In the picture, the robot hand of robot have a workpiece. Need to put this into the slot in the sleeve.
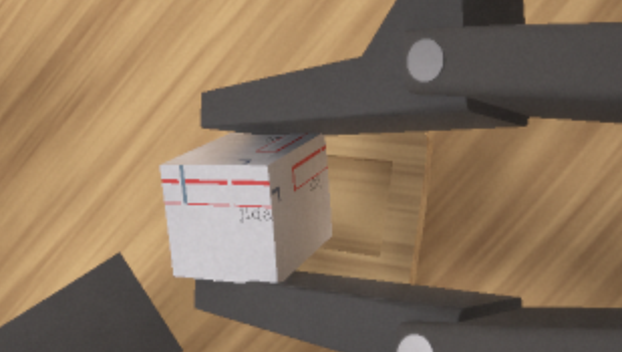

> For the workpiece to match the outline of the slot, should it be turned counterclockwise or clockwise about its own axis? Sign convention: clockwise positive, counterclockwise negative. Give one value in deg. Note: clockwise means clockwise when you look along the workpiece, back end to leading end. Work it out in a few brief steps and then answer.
Across its leading end, its midline runs from [276, 132] to [285, 232]
Matched to the slot, that would run from [280, 132] to [280, 232]
So it's rolled about 5° counterclockwise
Answer: +5
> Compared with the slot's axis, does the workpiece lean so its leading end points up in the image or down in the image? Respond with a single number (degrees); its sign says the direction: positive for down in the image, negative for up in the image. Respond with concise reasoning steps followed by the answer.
Leading end at [280, 183]
20 mm back along its center line: [221, 221]
If it were straight, that would be at [227, 165]
The difference has a component of 55.5 px down in the image
At about 7.55 px/mm, that's 55.5 / 7.55 = 7.4 mm
Its back end leans asin(7.4 / 20) = 22° that way, so its leading end points up in the image
Answer: -22
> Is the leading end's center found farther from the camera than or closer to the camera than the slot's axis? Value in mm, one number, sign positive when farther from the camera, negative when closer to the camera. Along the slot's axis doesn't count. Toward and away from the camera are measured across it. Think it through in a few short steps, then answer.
Leading end at [280, 183], slot at [341, 203]
Gap along the axis ≈ 26.7 mm
Pushed straight in, it lands at [330, 200]
Its miss has a component of 11.5 px farther from the camera
Scale that way ≈ 5.03 px/mm
Offset = 11.5 / 5.03 = 2.3 mm
Answer: +2.3
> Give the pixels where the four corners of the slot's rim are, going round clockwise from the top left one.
[304, 152], [392, 160], [379, 257], [291, 243]
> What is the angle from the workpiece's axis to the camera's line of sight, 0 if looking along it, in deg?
28
